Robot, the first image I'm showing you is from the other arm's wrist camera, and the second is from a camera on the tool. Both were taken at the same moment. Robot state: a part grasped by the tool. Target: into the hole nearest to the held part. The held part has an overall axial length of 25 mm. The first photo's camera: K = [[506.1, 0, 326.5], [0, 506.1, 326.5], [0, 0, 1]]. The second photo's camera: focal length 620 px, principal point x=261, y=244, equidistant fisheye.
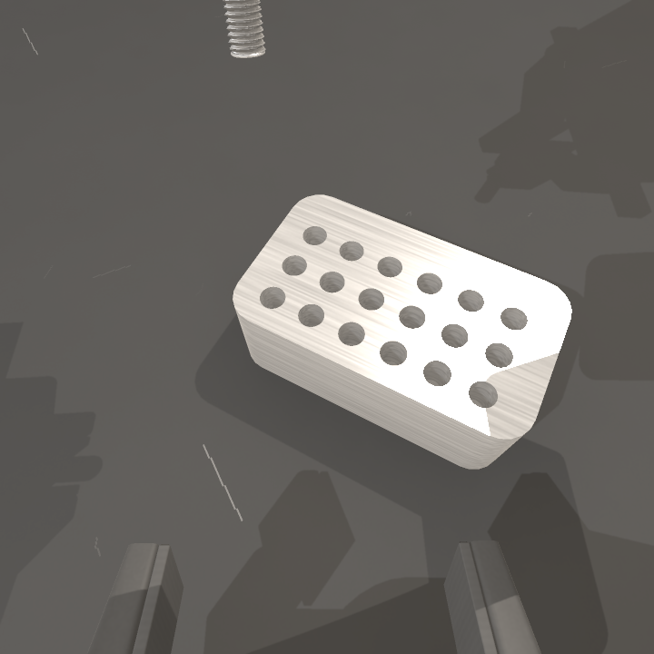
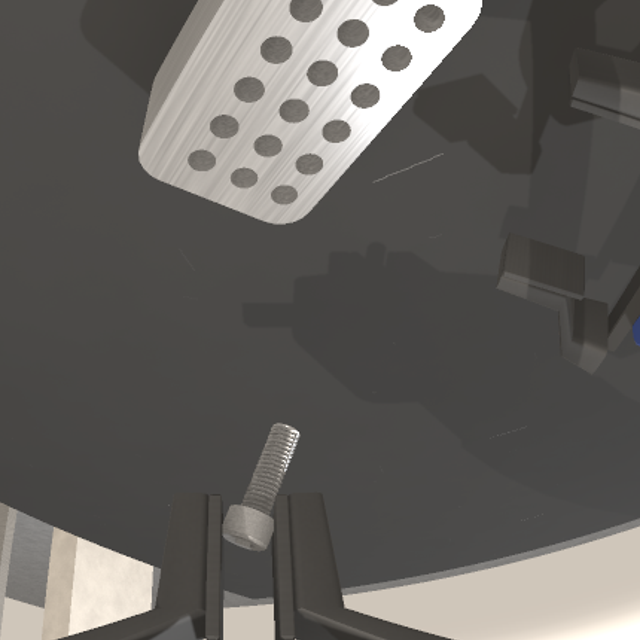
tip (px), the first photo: x=248, y=53
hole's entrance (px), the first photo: x=272, y=297
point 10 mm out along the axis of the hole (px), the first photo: x=268, y=278
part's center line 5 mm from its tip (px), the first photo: x=244, y=19
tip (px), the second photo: x=286, y=430
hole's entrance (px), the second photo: x=284, y=195
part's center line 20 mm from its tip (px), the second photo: x=251, y=519
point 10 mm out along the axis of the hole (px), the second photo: x=285, y=220
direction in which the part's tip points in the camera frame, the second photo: [0.34, -0.70, 0.62]
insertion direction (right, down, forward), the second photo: [-0.02, -0.74, 0.68]
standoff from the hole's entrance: 72.5 mm
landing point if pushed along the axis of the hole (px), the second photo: x=274, y=185
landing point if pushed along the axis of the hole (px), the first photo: x=284, y=289

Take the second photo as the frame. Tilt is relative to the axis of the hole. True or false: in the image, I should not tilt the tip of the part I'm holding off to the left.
False

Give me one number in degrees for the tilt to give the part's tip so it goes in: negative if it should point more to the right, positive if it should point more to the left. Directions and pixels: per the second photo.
+21°

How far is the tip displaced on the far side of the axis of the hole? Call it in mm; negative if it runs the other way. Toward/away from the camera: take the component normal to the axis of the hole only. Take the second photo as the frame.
-3.6

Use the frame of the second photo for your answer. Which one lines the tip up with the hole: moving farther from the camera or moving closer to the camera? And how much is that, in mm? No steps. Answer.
farther, 3.6 mm

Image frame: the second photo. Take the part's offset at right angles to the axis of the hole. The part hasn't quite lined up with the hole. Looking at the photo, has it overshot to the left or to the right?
It has overshot to the left.

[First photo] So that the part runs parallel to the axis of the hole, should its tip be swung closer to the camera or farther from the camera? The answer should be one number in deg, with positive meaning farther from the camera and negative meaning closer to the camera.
21

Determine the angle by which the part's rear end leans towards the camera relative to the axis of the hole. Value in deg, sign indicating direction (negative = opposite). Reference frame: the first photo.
-21

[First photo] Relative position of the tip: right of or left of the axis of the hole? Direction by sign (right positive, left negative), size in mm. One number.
3.8
